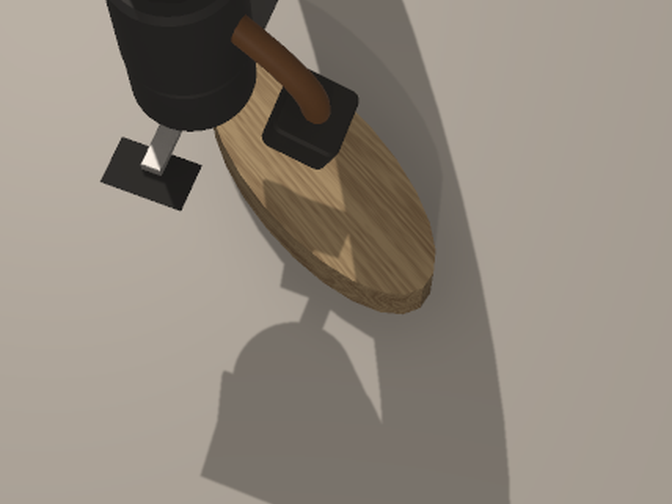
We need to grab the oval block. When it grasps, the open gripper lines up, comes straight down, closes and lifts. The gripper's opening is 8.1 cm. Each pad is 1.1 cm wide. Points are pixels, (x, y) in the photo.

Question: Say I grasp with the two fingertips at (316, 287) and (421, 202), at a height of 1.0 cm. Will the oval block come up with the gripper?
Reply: Yes
